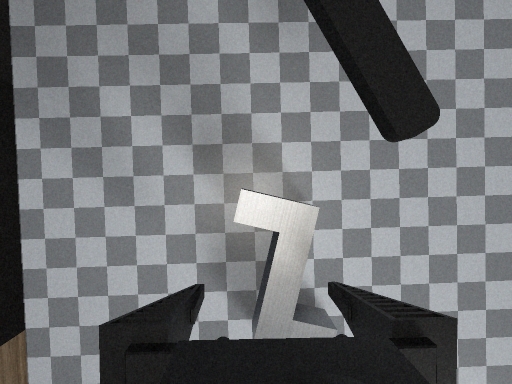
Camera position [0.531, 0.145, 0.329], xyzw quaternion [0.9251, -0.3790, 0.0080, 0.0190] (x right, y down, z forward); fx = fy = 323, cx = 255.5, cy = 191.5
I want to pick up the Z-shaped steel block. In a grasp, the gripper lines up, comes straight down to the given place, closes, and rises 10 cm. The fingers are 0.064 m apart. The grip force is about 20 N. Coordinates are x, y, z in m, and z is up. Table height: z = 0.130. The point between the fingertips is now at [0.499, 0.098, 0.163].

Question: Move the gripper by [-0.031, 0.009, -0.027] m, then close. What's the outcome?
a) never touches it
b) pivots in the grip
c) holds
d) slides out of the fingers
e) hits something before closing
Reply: e
